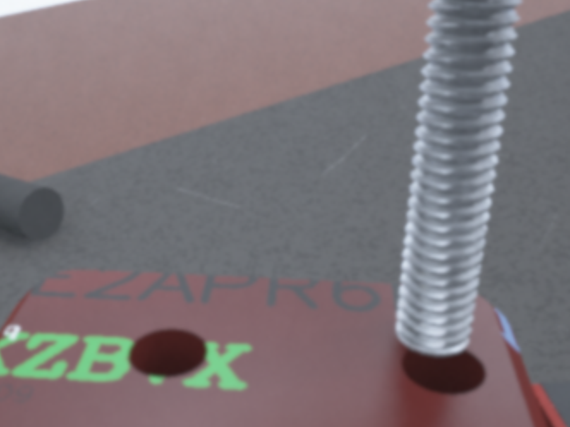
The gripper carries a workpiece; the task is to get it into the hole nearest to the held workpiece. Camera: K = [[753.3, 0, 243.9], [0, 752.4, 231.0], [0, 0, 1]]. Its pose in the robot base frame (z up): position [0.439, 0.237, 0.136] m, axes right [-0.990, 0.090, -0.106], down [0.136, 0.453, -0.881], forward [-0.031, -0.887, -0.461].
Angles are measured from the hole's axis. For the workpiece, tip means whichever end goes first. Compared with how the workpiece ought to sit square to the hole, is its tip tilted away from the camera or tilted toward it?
Toward it
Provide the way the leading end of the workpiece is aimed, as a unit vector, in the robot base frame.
[0.11, 0.02, -0.99]
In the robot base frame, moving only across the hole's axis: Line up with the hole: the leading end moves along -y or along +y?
+y
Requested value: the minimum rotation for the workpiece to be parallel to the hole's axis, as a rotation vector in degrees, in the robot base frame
[-2, 1, 0]
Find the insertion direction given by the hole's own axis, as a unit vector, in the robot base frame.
[0.10, -0.02, -1.00]
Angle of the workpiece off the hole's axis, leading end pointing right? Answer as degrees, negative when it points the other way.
0.4
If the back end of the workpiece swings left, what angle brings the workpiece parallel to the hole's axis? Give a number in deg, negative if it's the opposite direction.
-0.4
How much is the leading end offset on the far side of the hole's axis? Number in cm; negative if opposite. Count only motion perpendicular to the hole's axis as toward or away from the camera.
0.34
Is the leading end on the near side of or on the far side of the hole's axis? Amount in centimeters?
far side, 0.34 cm
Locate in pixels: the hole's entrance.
(443, 367)
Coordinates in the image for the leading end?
(431, 336)
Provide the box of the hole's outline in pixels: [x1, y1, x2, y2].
[401, 342, 486, 394]
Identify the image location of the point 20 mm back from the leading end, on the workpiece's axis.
(462, 96)
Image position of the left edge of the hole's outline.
(401, 359)
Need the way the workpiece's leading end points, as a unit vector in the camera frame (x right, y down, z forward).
[0.00, 0.90, 0.44]
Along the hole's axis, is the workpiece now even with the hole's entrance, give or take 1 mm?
yes
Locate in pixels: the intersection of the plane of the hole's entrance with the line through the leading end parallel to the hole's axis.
(431, 339)
